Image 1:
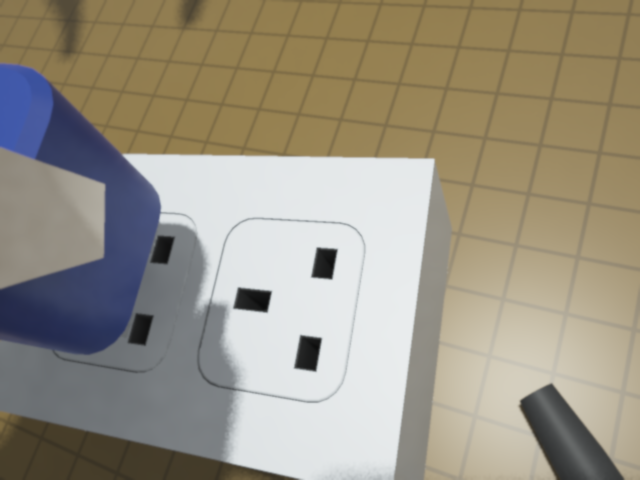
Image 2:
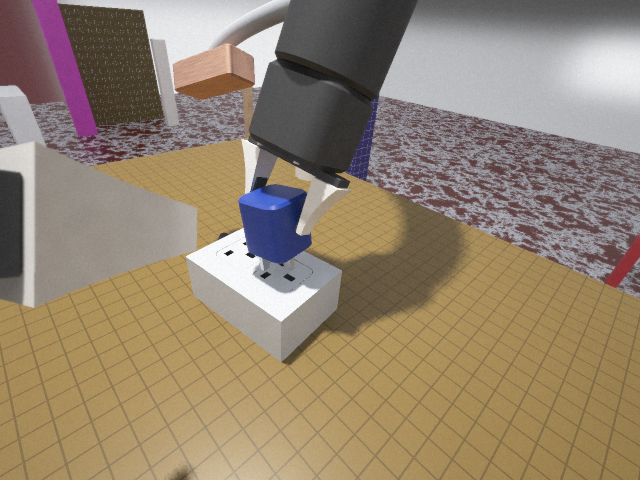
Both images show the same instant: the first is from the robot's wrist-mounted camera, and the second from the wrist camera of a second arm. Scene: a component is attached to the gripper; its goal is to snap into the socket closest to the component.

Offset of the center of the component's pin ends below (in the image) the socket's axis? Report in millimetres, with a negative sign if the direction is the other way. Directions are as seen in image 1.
0.0
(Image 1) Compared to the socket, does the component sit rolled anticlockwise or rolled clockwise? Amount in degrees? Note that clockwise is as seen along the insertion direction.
clockwise, 1°
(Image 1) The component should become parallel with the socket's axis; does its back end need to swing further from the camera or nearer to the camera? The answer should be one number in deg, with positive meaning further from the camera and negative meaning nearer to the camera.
+9
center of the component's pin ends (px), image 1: x=103, y=276
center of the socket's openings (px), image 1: x=122, y=285
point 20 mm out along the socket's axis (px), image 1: x=71, y=262
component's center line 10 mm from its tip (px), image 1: x=82, y=265
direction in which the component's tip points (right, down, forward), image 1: [0.15, 0.33, 0.93]
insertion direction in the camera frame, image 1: [0.30, 0.34, 0.89]
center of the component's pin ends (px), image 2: x=282, y=266
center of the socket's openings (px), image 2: x=282, y=273
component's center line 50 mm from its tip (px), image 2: x=275, y=211
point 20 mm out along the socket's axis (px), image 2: x=282, y=254
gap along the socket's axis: 8.1 mm
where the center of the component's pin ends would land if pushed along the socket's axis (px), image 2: x=282, y=273
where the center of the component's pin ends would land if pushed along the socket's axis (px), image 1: x=122, y=285
